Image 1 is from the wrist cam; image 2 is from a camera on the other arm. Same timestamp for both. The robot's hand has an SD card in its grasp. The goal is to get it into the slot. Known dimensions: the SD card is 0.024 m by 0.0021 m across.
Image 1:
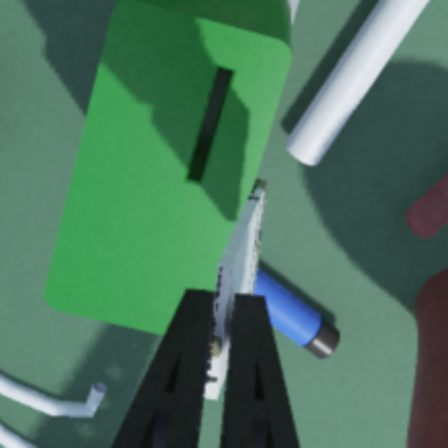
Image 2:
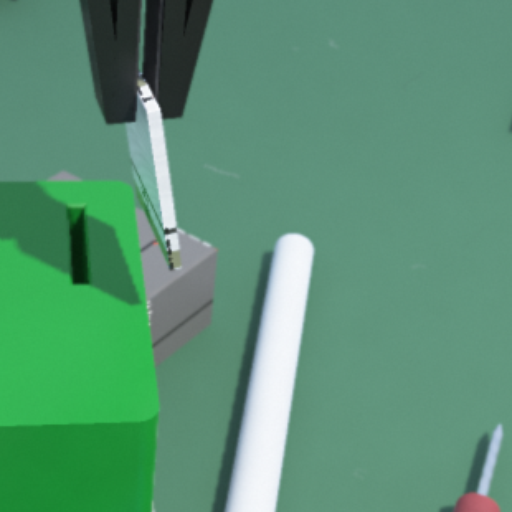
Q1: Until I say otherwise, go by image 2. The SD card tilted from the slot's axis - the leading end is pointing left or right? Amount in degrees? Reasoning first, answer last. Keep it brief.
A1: Leading end at [158, 231]
20 mm back along its center line: [144, 136]
If it were straight, that would be at [164, 135]
The difference has a component of 19.5 px left
At about 5.92 px/mm, that's 19.5 / 5.92 = 3.3 mm
Its tail end leans asin(3.3 / 20) = 9° that way, so its leading end points right
So: Right, 9°
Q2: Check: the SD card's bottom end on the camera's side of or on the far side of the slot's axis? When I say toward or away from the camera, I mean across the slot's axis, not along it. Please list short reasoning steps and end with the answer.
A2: Image 2: leading end at [158, 231], slot at [78, 242]
Image 1: leading end at [255, 236], slot at [209, 126]
Let g be the gap along the axis, d the offset away from image 2's camera, and s the offset to the right in image 2
s ≈ 14.6 mm
In image 2 it looks 2.2 mm out along the axis: 0.81 g + 0.59 d - 0.02 s = 2.2
In image 1 it looks 18.8 mm out along the axis: 0.42 g - 0.9 d + 0.16 s = 18.8
Solving: g = 12.2 mm, d = -12.6 mm
So: Camera's side
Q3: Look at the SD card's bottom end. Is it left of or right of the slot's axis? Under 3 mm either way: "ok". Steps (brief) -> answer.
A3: Leading end at [158, 231], slot at [78, 242]
Gap along the axis ≈ 12.4 mm
Pushed straight in, it lands at [155, 286]
Its miss has a component of 78.5 px right
Scale that way ≈ 5.39 px/mm
Offset = 78.5 / 5.39 = 14.6 mm
So: Right
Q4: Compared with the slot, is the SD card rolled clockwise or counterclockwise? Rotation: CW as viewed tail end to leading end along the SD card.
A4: Counterclockwise
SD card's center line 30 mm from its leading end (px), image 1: [220, 326]
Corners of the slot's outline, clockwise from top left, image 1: [218, 67], [233, 71], [201, 184], [186, 180]
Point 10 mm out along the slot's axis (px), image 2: [79, 199]
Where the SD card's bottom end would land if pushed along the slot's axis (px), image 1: [257, 204]
